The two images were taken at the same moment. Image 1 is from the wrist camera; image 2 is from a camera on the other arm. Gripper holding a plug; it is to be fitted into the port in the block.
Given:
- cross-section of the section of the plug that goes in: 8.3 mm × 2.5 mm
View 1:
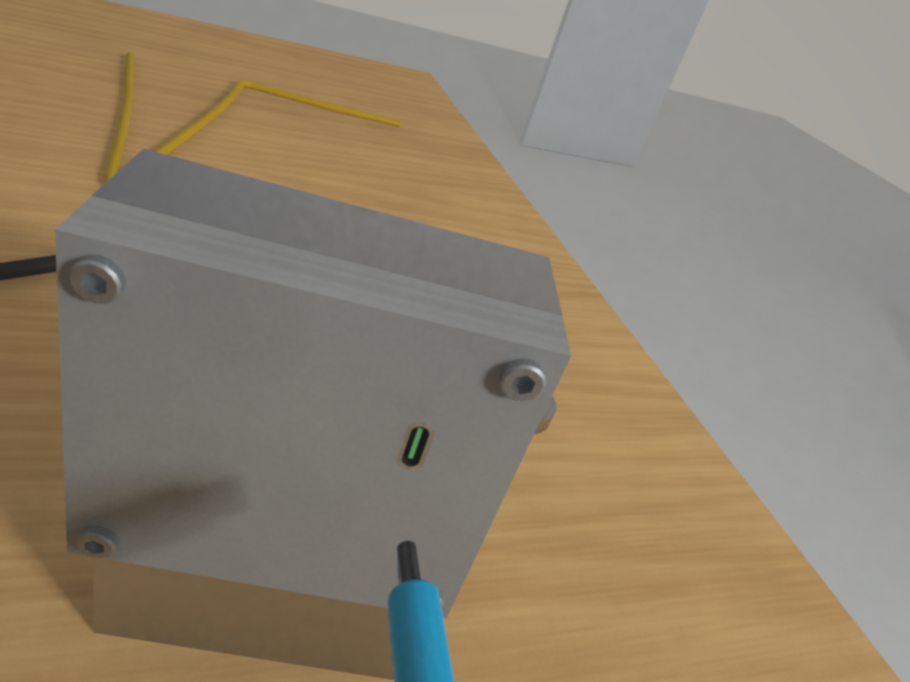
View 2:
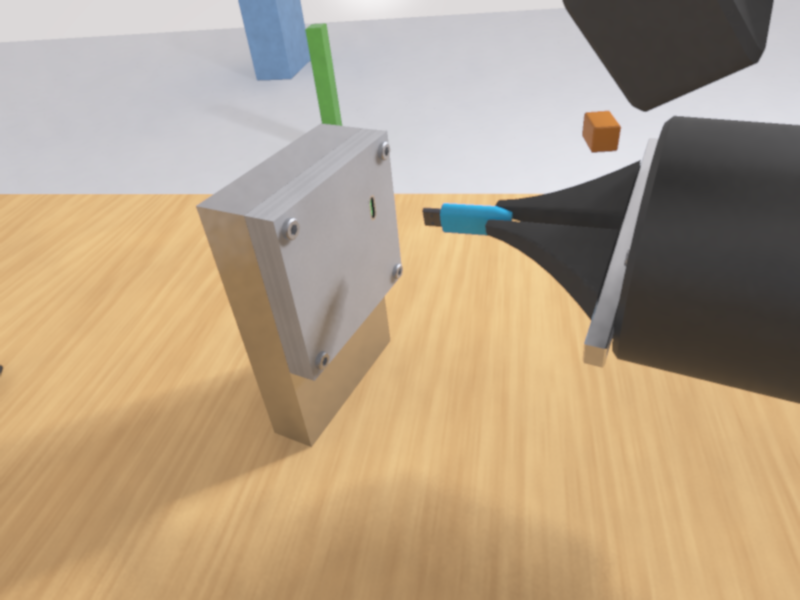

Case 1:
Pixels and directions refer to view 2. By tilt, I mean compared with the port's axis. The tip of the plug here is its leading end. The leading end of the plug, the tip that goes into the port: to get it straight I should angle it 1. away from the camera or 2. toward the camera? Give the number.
1
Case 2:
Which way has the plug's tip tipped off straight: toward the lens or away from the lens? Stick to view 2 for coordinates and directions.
Toward the lens, by 9°.
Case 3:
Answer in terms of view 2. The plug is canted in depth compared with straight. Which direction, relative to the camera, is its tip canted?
Toward the camera
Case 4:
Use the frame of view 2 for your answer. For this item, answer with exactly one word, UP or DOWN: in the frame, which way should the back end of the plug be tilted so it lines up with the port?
DOWN
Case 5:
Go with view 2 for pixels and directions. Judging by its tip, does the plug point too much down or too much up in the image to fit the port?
down
